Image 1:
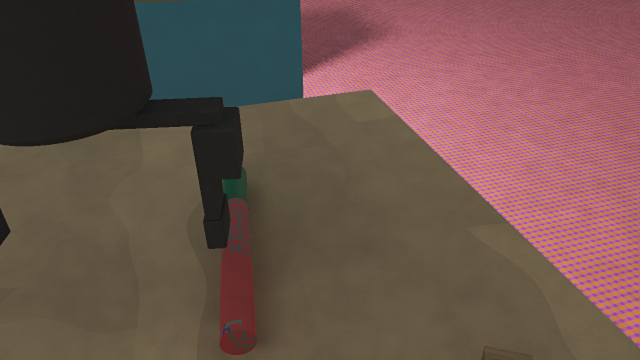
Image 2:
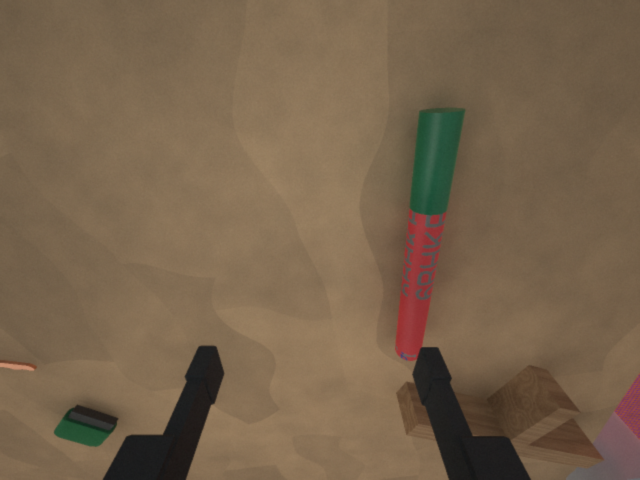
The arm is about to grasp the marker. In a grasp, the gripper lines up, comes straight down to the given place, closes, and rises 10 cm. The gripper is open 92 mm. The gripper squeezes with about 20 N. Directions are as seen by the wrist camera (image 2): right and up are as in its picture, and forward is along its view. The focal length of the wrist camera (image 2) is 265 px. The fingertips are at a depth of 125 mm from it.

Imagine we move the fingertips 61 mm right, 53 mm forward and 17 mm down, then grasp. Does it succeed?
Yes

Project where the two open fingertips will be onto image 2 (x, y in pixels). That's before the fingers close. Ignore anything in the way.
[340, 349] and [477, 350]

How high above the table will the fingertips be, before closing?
4 mm

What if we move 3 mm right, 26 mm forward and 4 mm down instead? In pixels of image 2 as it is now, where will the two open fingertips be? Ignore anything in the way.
[243, 345] and [403, 346]

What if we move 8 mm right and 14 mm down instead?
[237, 390] and [432, 391]
